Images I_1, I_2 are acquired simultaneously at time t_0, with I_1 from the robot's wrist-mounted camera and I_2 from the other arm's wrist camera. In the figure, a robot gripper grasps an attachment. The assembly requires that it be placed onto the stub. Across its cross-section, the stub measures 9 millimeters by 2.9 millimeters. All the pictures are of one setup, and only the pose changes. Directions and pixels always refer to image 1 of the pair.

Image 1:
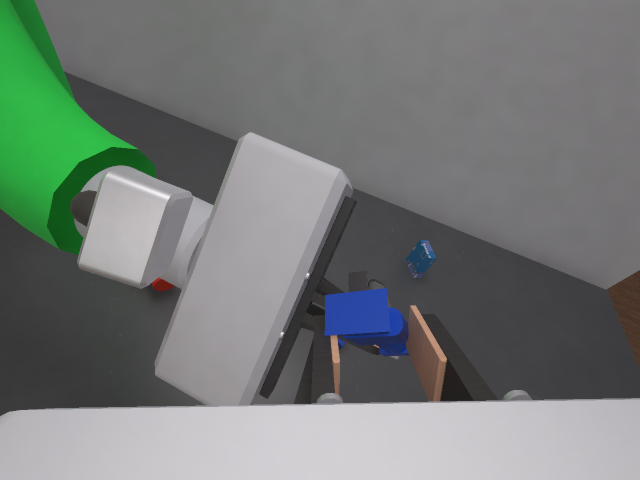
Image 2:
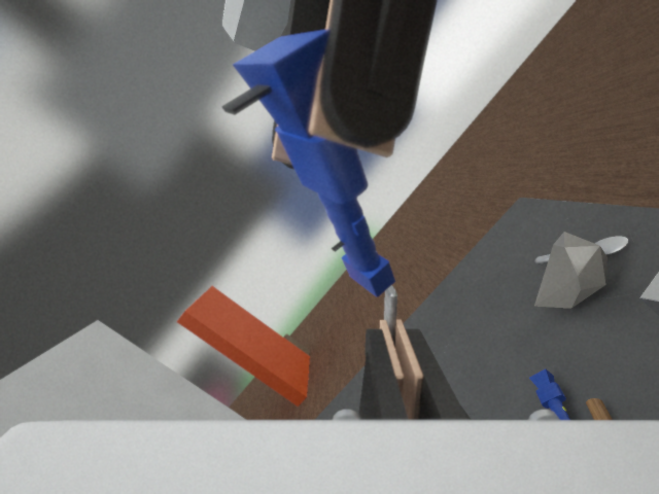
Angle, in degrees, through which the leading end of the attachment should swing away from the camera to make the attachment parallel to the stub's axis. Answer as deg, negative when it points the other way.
-33
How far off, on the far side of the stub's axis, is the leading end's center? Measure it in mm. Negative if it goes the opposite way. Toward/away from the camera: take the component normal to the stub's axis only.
-4.6
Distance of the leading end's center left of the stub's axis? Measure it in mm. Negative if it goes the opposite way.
-4.3

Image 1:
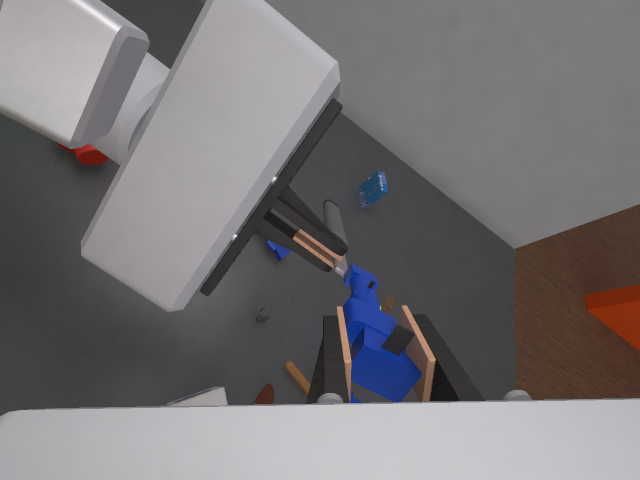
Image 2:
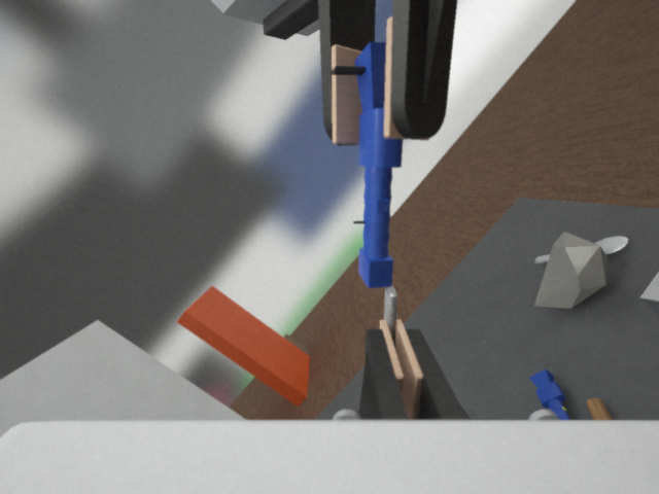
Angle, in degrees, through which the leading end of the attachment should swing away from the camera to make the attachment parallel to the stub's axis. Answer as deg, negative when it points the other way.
-2
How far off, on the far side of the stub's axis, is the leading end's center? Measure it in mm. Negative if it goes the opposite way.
2.8
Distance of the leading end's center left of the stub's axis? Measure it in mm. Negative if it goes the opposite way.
-8.3

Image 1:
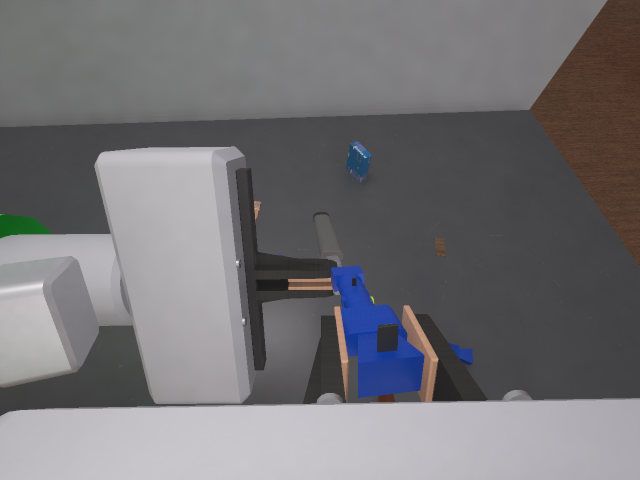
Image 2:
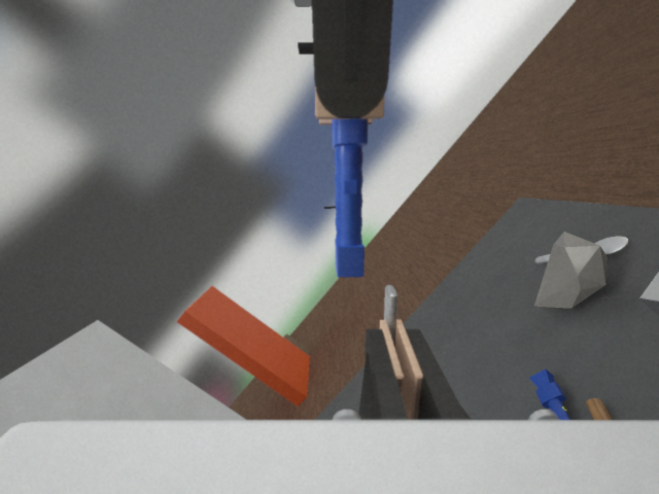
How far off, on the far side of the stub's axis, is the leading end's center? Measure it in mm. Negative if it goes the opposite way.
-13.2
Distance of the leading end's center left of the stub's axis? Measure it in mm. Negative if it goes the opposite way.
-4.3
